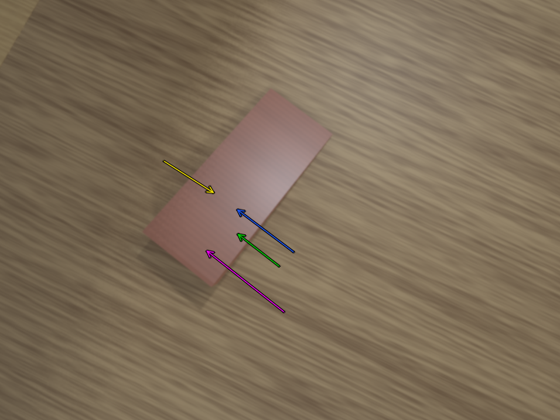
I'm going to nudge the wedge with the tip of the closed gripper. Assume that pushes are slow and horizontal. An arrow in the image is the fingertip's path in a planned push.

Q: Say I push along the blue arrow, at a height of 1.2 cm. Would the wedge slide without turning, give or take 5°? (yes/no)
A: yes
